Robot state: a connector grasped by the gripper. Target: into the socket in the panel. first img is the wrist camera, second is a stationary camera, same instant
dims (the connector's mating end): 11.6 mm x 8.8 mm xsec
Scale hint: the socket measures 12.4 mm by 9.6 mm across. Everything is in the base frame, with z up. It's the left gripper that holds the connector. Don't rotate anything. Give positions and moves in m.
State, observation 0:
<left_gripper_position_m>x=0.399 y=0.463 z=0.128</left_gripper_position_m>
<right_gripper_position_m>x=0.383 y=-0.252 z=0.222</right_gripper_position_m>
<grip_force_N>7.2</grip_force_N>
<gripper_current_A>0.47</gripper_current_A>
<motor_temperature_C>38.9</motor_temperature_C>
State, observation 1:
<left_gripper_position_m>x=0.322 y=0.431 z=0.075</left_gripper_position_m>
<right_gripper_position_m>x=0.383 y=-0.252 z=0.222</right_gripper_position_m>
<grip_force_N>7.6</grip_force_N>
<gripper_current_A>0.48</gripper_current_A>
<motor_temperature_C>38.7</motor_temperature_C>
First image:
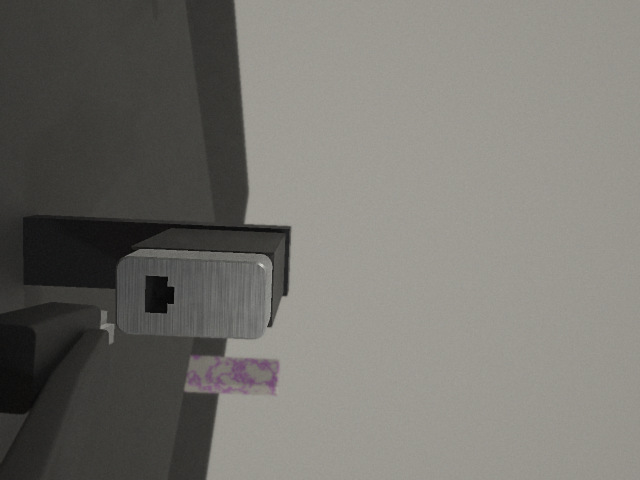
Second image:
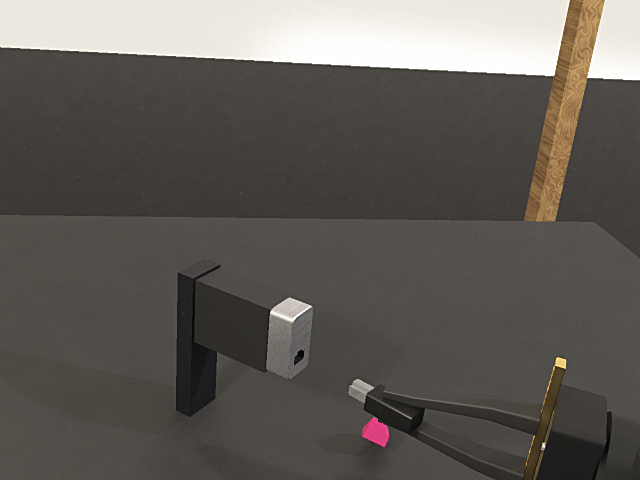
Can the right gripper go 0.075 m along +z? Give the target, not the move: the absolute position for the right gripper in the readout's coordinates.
x=0.383 y=-0.252 z=0.297
